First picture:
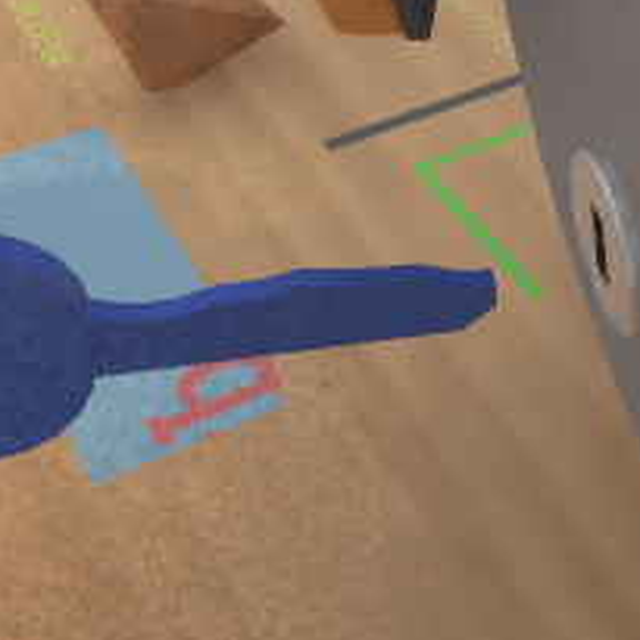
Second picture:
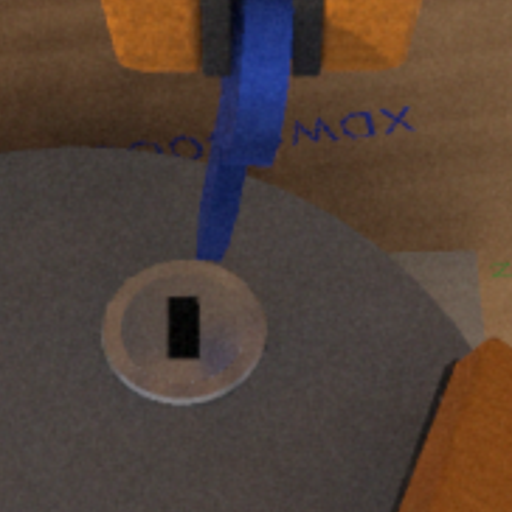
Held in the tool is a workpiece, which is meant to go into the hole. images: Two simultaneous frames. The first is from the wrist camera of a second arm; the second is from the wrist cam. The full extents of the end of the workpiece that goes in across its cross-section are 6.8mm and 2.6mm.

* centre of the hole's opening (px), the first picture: [600, 244]
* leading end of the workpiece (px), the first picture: [494, 286]
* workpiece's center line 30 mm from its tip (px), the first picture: [123, 331]
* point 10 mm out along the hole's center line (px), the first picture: [488, 276]
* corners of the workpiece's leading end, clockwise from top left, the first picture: [491, 268], [496, 286], [496, 305], [491, 287]
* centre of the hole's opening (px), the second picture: [183, 327]
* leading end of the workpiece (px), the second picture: [209, 251]
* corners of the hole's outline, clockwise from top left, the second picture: [167, 296], [198, 295], [199, 359], [168, 360]
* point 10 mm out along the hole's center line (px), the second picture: [180, 278]
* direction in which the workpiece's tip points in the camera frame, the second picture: [-0.11, 0.45, 0.88]
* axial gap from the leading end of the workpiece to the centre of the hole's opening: 9.1 mm
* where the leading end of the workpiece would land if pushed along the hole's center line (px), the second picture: [211, 296]
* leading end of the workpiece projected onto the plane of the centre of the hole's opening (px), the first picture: [593, 259]
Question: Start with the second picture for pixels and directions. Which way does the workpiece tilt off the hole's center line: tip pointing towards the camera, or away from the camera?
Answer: away
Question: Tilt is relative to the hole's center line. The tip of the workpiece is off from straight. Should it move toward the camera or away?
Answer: toward
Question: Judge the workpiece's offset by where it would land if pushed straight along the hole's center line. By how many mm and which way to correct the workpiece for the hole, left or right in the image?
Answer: 3.0 mm left
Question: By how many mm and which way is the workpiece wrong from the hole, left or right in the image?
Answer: 3.0 mm right
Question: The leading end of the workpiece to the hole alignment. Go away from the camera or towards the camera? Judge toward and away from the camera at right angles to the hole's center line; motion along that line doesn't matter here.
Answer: towards
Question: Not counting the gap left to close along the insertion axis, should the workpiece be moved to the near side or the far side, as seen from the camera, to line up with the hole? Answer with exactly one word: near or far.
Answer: near
